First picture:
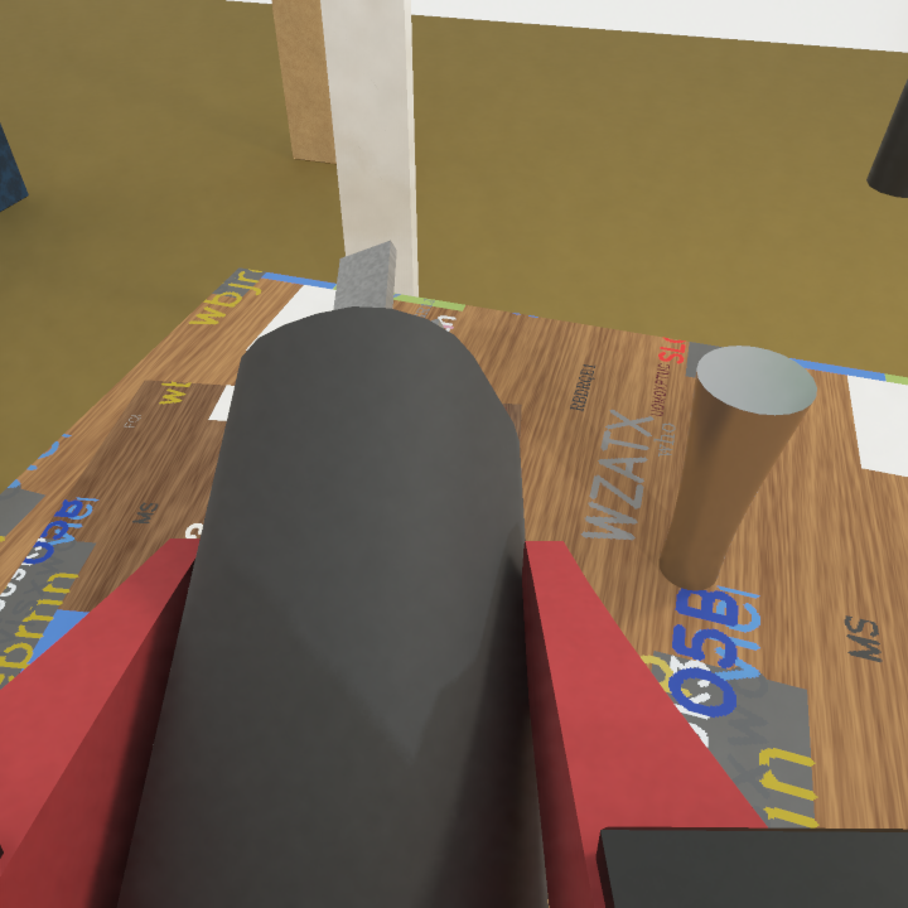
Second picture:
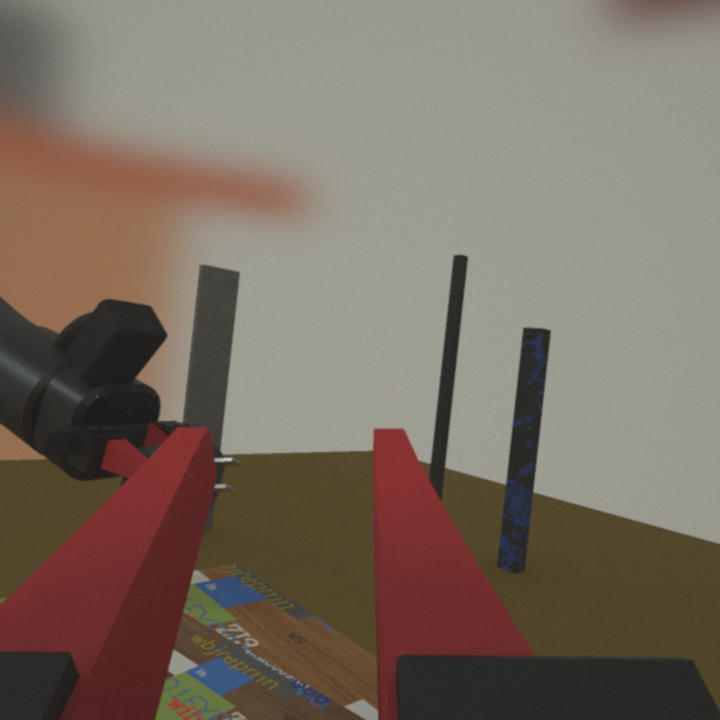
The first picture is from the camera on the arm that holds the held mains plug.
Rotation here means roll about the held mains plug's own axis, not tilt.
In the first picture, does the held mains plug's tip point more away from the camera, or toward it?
away
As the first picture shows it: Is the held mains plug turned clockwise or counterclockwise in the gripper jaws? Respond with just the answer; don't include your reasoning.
counterclockwise
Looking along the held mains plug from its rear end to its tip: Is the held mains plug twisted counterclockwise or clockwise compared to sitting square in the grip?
counterclockwise
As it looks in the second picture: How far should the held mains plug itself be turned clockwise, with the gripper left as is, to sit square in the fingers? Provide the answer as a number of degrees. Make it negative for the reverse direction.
-24
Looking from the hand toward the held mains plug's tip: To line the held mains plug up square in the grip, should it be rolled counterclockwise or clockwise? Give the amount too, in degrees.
clockwise, 24°
